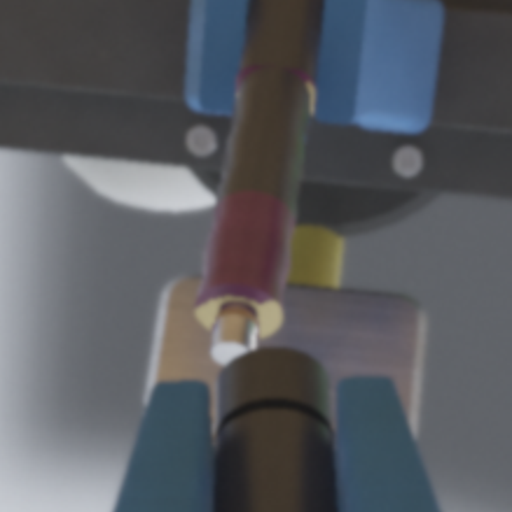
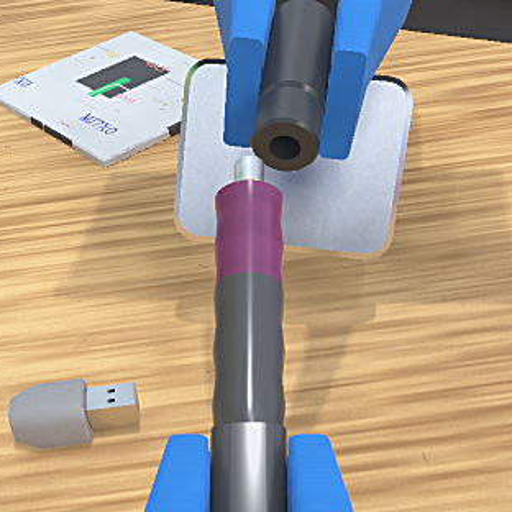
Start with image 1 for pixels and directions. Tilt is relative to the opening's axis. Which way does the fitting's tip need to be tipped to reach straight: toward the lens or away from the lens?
Toward the lens, by 9°.

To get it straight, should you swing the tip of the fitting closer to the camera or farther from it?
closer

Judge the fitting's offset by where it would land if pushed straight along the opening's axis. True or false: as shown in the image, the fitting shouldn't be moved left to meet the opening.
True

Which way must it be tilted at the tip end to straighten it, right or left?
right

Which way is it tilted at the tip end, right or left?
left

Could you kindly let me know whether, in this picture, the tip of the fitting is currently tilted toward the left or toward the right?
The tip is tilted toward the left.

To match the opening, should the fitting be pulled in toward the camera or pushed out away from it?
Pulled in

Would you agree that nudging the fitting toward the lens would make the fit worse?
No

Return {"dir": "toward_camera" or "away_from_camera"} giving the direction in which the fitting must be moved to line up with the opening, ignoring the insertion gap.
{"dir": "toward_camera"}
